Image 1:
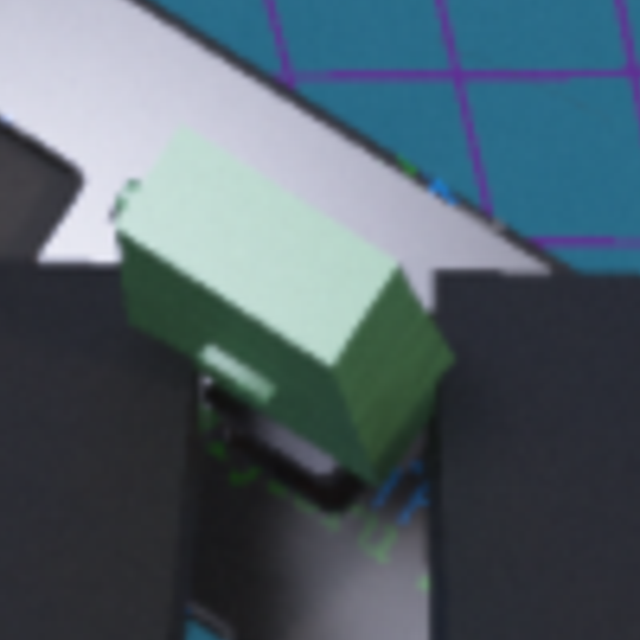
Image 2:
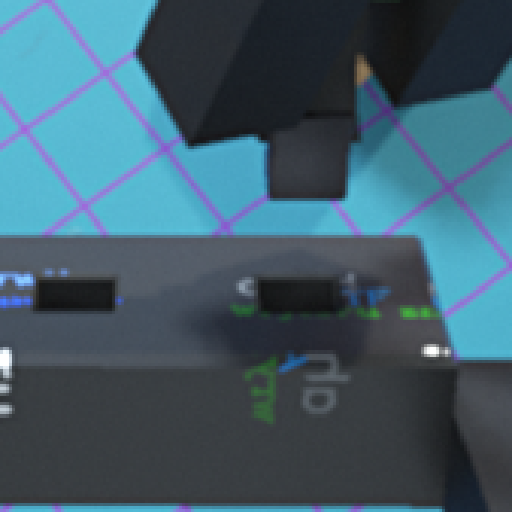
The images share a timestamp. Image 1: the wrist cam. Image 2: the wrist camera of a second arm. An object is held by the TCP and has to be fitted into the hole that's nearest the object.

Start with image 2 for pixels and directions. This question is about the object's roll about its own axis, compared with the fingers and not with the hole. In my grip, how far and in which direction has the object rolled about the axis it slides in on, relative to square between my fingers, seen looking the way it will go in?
32° clockwise
